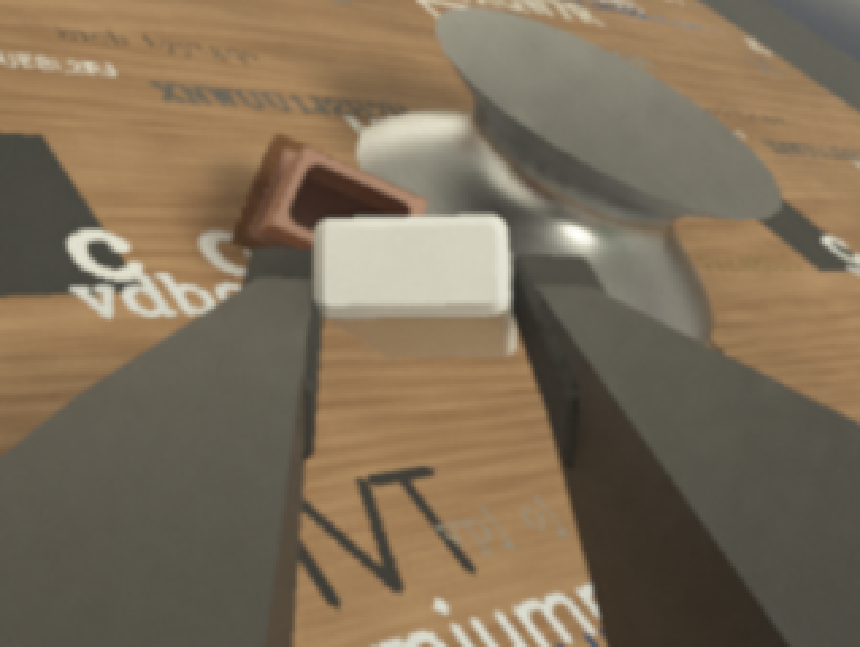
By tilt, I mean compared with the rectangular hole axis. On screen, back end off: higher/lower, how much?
Higher, 8°

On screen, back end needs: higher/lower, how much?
Lower, 8°

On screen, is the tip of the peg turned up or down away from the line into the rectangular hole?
down

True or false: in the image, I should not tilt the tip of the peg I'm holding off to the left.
False

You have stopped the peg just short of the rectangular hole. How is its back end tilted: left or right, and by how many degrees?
Left, 16°

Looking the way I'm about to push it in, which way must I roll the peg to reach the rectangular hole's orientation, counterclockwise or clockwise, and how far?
Clockwise, 23°.

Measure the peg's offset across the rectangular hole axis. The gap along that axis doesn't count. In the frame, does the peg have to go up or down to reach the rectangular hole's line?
It has to go up in the frame.

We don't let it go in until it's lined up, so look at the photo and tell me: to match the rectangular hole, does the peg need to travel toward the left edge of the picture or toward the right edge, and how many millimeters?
Toward the left edge, 6.5 mm

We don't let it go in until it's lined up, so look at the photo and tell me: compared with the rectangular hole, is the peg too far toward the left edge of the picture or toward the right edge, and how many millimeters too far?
Toward the right edge, 6.5 mm
